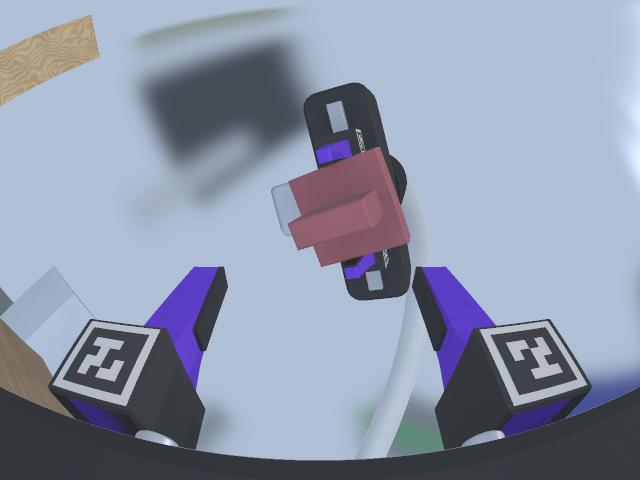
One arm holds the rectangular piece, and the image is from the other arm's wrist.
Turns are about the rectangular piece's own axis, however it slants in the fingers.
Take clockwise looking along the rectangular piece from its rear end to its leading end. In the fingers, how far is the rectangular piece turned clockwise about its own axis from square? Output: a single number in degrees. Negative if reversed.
7.7
